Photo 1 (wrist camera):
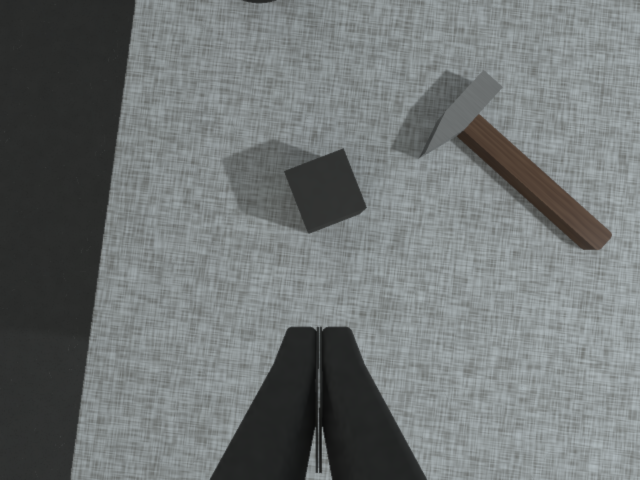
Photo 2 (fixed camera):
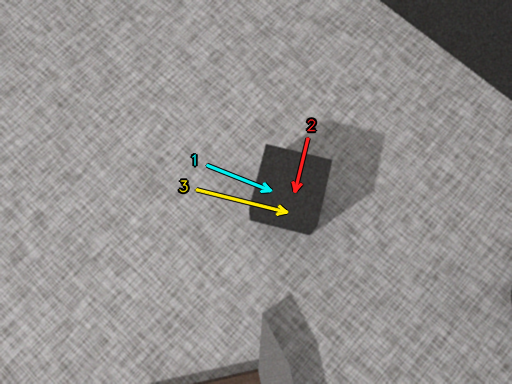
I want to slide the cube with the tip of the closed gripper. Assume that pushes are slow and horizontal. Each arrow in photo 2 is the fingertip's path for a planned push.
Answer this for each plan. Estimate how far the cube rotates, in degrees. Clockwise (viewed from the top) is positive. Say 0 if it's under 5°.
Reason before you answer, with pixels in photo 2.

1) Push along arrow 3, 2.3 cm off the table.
Center of mass: [288, 191]
Path: [197, 189] to [286, 212]
Looking along the push, its line passes 1.5 cm right of the center of mass.
Pushing on the right turns it counterclockwise.
Answer: -43
